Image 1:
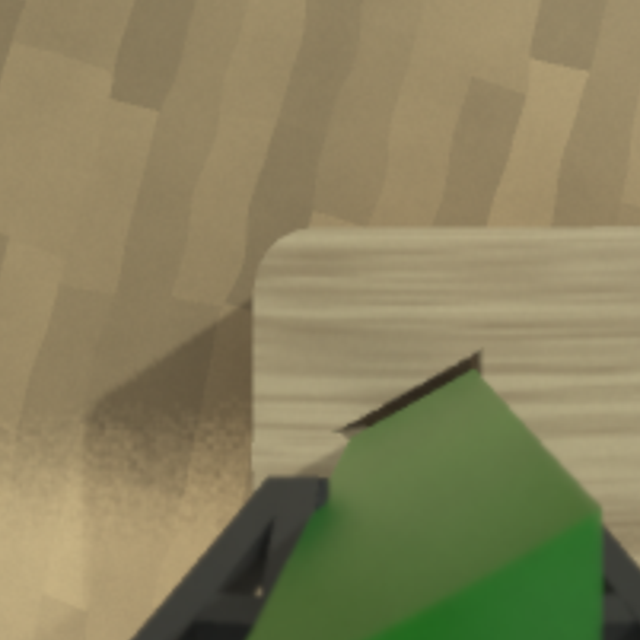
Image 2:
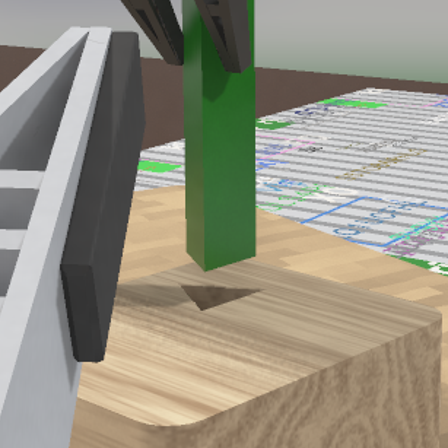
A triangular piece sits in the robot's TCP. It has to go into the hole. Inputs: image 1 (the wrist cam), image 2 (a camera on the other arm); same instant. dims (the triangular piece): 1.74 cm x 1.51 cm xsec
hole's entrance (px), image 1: [431, 433]
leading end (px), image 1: [432, 438]
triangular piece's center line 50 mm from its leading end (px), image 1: [441, 510]
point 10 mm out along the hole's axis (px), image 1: [433, 442]
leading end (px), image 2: [215, 260]
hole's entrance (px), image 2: [215, 294]
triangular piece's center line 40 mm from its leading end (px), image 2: [213, 93]
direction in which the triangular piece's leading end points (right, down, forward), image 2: [0.01, 0.98, 0.19]
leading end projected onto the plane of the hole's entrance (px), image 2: [216, 293]
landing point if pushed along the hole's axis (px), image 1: [431, 431]
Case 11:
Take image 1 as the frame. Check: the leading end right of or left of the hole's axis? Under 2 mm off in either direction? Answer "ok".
ok
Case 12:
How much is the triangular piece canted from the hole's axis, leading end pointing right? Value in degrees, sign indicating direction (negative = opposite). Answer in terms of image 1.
0
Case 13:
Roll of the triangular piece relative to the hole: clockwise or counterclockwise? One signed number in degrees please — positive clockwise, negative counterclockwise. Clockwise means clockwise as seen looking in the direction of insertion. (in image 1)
0
